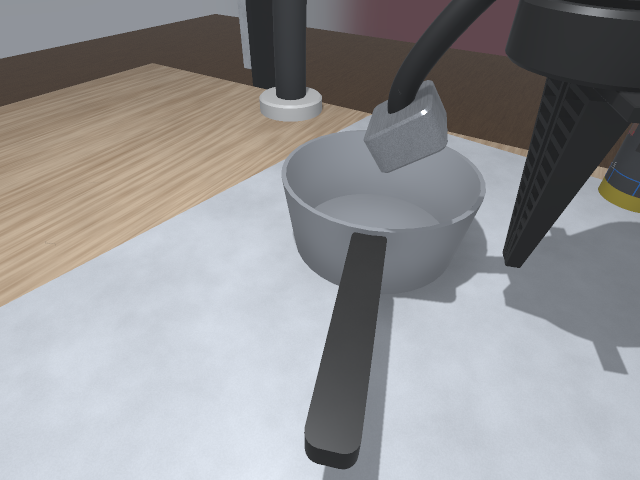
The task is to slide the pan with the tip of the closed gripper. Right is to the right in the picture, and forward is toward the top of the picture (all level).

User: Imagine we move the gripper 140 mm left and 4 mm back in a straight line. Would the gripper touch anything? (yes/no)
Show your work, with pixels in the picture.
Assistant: Path of the gripper's tip: [511, 260] to [297, 261]
Height above the table: 42 mm to 42 mm
After 34 mm, a finger hits the pan at [458, 220].
Answer: yes
